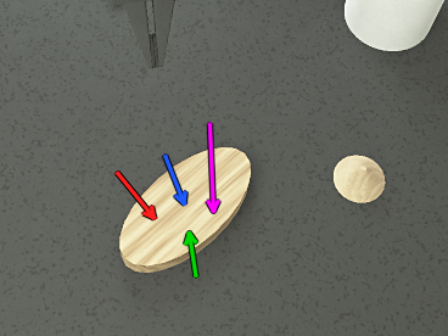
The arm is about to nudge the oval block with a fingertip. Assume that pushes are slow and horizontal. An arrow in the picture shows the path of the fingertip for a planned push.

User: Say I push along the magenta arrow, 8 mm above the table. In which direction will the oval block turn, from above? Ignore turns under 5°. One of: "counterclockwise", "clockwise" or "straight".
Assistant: clockwise

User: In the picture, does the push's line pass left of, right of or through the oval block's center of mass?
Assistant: Right of it

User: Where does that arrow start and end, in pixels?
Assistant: From (209, 124) to (213, 211)
